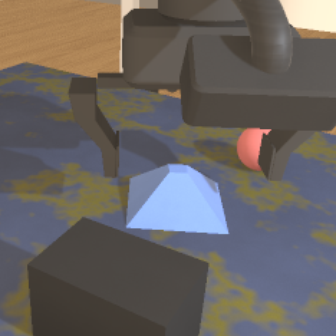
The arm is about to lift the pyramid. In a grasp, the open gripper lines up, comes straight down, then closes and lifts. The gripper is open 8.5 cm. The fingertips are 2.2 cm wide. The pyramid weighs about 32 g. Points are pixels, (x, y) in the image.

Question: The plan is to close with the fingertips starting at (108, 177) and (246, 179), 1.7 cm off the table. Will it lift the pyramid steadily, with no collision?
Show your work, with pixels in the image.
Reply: Way in: clear.
The fingers overlap it by 0.8 cm from their tips.
They meet a corner or a slope.
That's too steep for friction to hold.
Answer: No.
